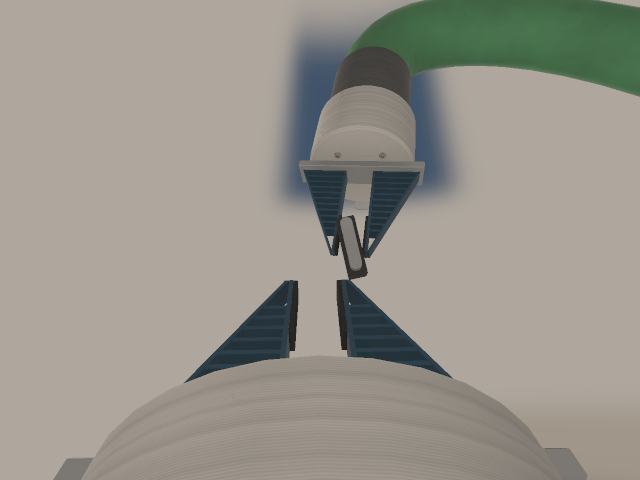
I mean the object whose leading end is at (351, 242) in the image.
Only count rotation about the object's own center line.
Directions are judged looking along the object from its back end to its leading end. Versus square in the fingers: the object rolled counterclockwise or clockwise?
clockwise
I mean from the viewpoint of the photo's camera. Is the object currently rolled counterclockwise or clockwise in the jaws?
counterclockwise
